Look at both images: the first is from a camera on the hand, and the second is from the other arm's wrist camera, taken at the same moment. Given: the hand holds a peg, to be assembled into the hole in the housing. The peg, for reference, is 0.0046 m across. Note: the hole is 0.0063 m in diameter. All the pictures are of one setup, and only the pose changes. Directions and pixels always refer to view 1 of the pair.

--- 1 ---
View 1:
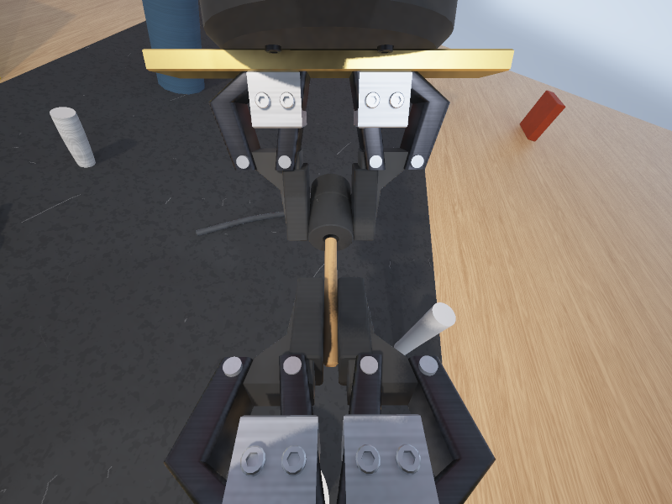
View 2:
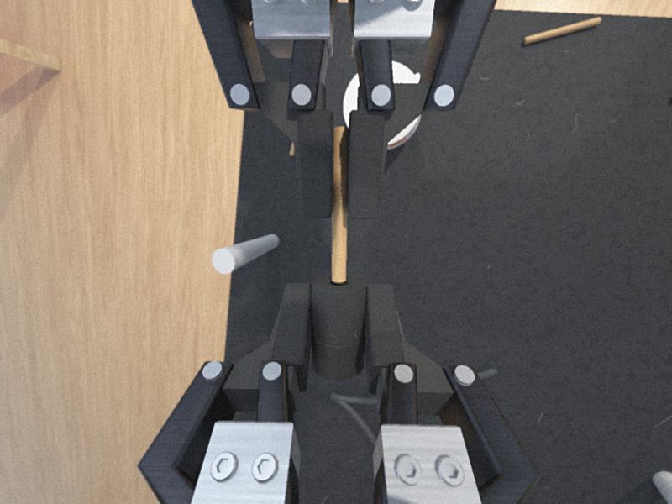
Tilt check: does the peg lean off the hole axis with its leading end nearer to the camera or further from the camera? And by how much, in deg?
0.0 deg
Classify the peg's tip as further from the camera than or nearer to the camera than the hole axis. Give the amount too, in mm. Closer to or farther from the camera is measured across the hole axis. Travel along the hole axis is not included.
0.0 mm
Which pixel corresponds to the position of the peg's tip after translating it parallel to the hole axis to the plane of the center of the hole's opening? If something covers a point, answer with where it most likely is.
[330, 239]

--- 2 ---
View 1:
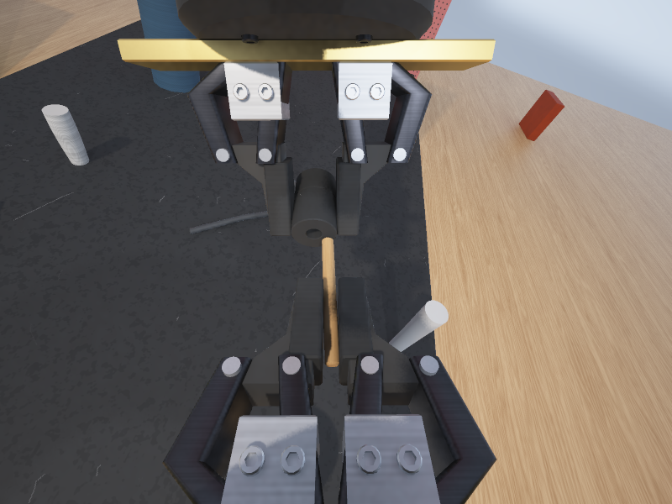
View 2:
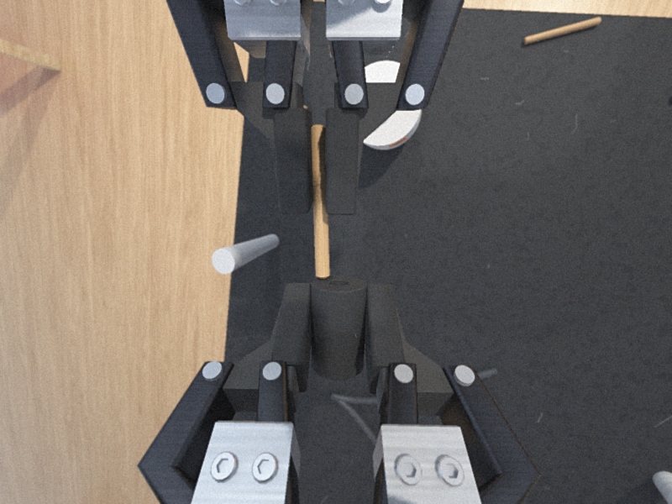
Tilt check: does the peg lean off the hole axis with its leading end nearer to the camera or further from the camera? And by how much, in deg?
0.0 deg
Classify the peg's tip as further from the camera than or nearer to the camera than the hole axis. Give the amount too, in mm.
2.0 mm further
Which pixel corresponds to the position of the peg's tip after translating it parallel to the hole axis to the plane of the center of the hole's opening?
[327, 237]

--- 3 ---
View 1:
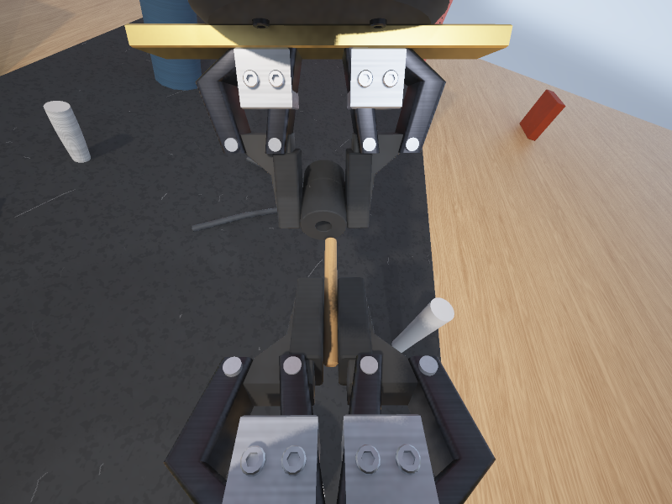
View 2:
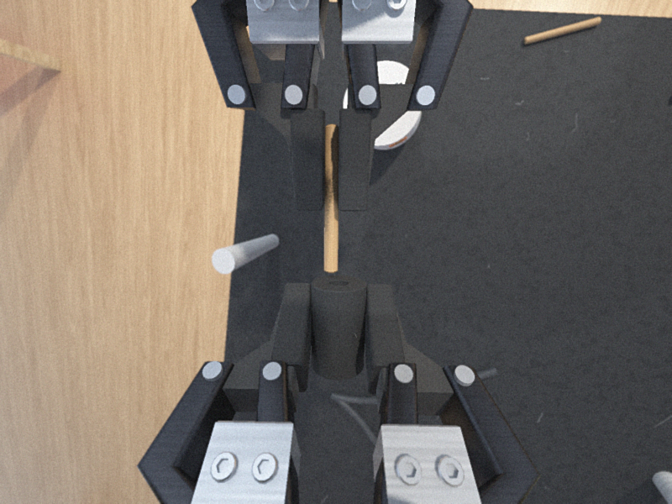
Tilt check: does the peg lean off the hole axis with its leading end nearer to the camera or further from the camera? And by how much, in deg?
0.0 deg
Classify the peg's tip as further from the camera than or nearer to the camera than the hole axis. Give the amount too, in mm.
5.8 mm further
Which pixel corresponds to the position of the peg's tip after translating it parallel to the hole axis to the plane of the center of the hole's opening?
[330, 235]

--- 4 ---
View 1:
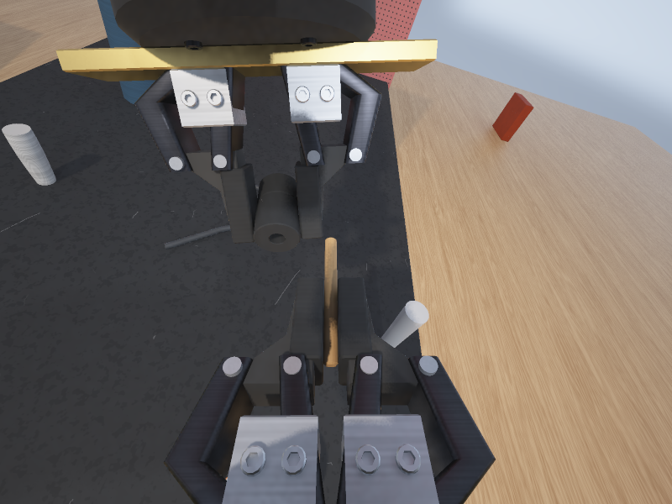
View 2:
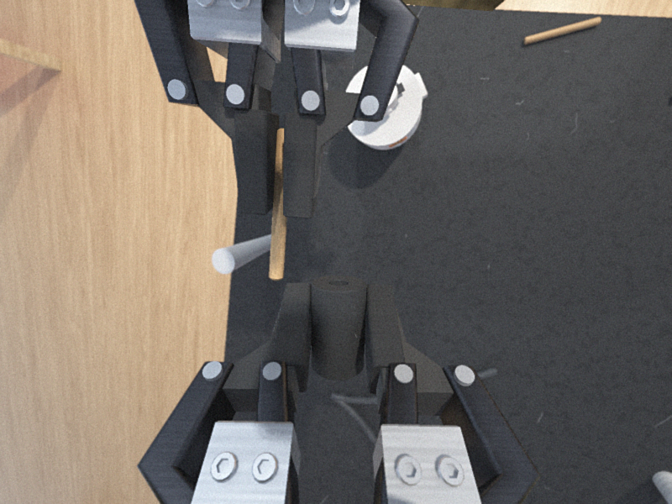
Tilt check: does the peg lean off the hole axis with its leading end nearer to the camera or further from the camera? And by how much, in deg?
1.8 deg nearer
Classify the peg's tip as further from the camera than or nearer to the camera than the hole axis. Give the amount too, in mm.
0.8 mm further
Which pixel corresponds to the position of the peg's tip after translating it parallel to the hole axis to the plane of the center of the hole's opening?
[330, 239]
